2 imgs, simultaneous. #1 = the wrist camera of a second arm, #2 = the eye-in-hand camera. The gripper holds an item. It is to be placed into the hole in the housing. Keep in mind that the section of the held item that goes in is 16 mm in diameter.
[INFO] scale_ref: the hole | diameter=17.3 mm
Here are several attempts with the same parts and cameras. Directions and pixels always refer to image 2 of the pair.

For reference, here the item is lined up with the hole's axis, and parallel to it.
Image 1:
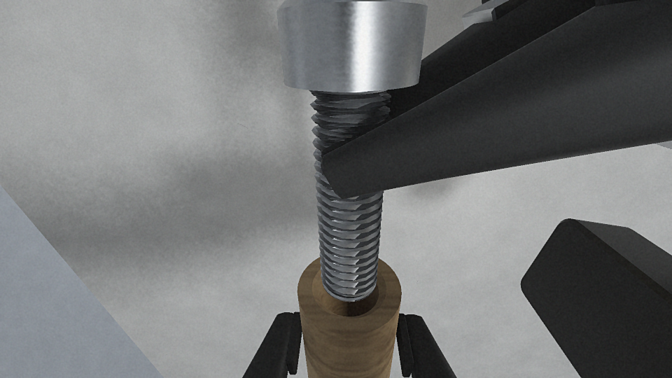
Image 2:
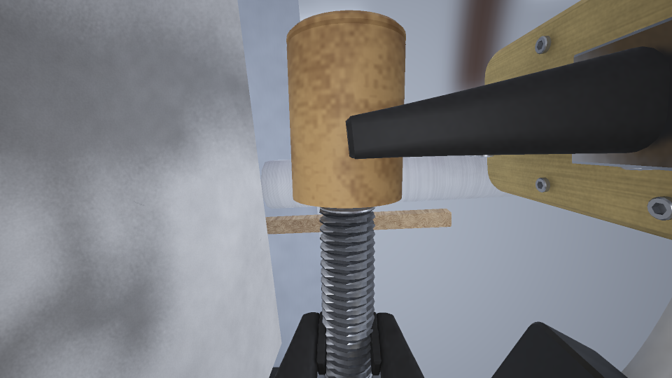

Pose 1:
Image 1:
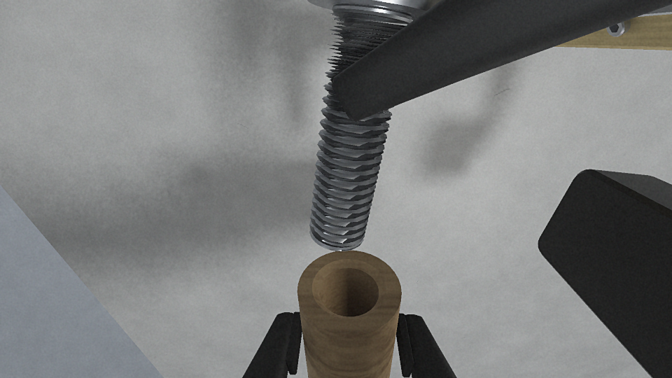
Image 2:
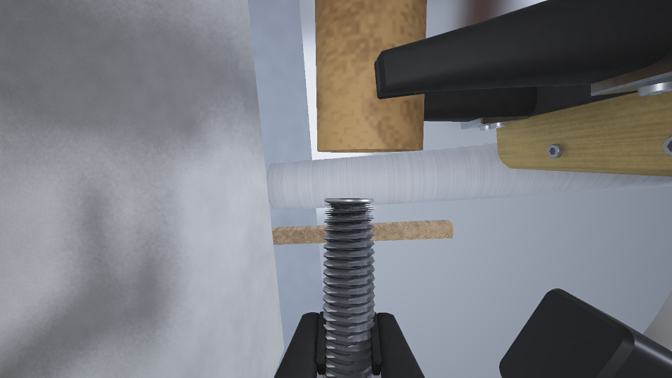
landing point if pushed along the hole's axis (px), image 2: (348, 151)
